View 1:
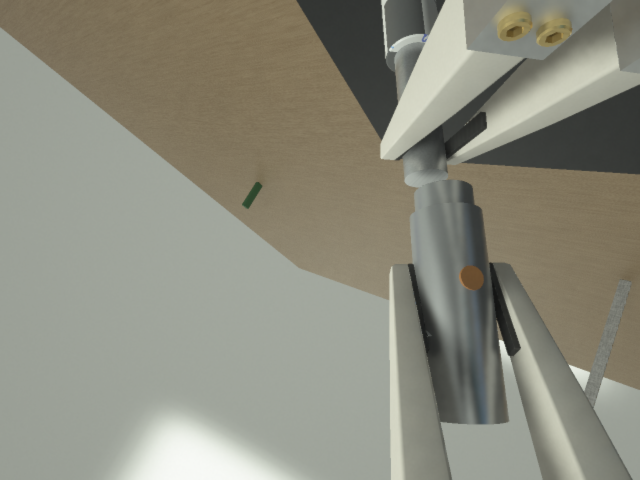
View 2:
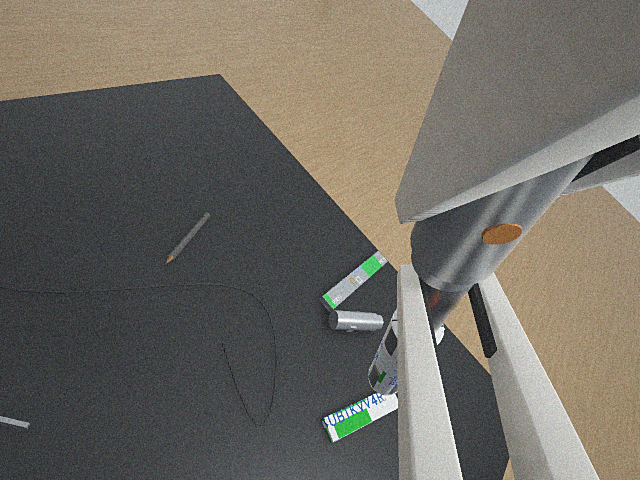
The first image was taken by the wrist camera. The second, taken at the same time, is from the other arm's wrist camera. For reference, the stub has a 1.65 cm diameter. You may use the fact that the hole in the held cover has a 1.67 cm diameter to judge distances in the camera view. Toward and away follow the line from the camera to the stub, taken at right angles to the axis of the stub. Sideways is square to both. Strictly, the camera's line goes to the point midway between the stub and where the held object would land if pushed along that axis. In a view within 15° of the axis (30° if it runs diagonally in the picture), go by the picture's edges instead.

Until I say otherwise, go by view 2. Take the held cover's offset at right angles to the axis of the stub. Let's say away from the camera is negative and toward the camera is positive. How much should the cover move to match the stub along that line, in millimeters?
-4.6 mm
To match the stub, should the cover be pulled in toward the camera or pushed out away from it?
Pushed out
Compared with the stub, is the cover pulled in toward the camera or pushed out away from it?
Pulled in
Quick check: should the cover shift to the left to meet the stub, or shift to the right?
It should shift to the right.
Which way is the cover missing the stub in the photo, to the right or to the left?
It's missing it to the left.
